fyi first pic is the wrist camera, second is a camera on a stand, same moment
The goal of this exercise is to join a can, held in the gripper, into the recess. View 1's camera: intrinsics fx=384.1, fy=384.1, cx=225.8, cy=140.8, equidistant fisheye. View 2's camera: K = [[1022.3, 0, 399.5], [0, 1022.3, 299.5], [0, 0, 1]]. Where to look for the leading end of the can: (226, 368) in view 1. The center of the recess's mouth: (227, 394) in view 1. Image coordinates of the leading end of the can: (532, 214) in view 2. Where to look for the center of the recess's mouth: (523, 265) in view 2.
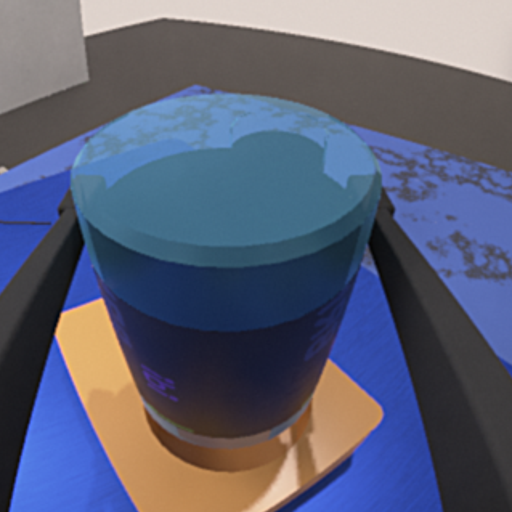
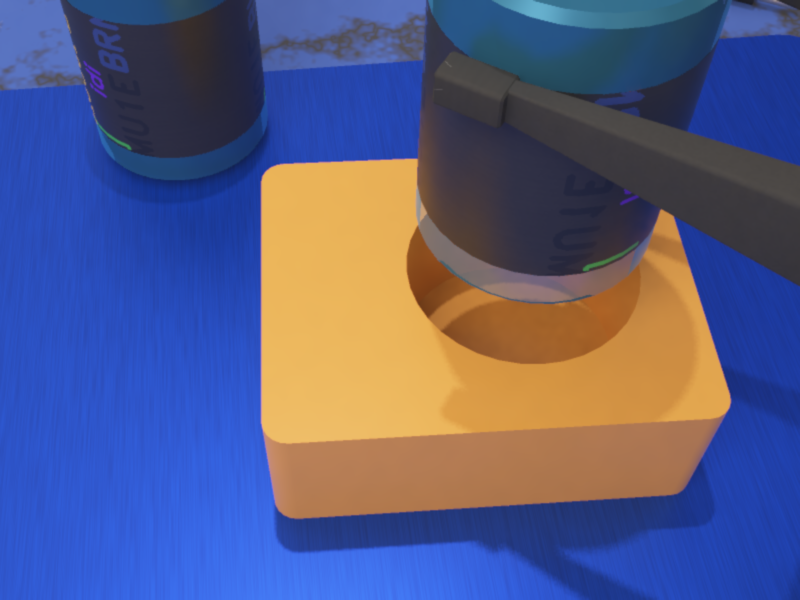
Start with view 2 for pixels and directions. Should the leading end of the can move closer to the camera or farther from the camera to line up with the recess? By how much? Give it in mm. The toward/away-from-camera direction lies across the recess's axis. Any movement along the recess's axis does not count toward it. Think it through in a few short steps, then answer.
View 2: leading end at (532, 214), recess at (523, 265)
View 1: leading end at (226, 368), recess at (227, 394)
Let g be the gap along the axis, d the offset away from view 2's camera, and s the offset to the right in view 2
s ≈ -0.2 mm
In view 2 it looks 14.0 mm out along the axis: 0.63 g + 0.77 d = 14.0
In view 1 it looks -0.6 mm across the axis (right is positive): 0.96 d + 0.29 s = -0.6
Solving: g = 22.9 mm, d = -0.6 mm
Answer: 0.6 mm farther
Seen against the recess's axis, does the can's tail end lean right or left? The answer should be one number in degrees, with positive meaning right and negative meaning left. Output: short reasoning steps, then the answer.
Leading end at (532, 214)
50 mm back along its center line: (560, 67)
If it were straight, that would be at (560, 67)
The difference has a component of 0.0 px right
At about 4.44 px/mm, that's 0.0 / 4.44 = 0.0 mm
Its tail end leans asin(0.0 / 50) = 0° that way
Answer: 0
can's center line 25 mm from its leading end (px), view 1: (226, 330)
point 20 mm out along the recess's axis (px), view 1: (228, 372)
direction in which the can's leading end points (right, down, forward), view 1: [0.00, 0.89, 0.46]
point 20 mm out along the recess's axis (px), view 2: (532, 219)
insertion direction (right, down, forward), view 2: [-0.02, 0.60, 0.80]
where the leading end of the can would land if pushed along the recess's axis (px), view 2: (522, 267)
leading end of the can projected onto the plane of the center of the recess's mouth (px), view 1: (226, 394)
